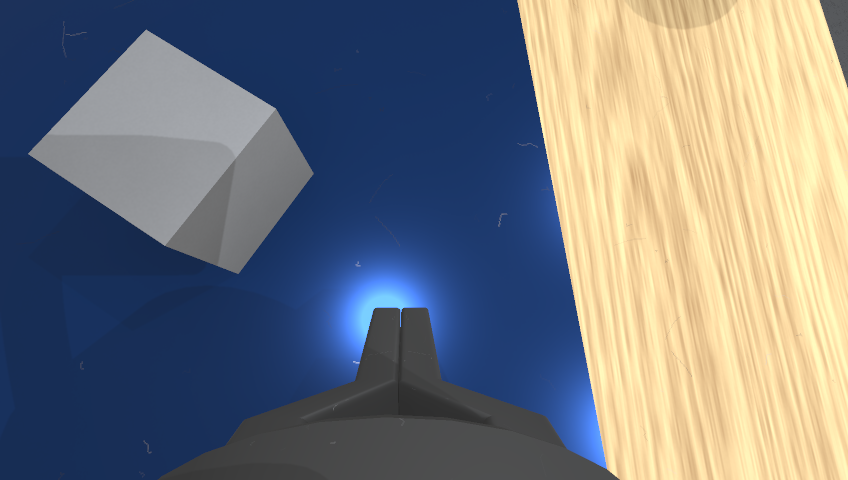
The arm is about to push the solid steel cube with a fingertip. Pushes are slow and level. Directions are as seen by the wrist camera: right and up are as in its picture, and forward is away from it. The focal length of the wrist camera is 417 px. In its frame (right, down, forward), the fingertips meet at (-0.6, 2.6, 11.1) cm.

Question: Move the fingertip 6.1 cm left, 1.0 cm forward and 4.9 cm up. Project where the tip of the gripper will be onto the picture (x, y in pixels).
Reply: (191, 159)

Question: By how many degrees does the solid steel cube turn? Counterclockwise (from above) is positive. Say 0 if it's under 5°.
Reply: 0
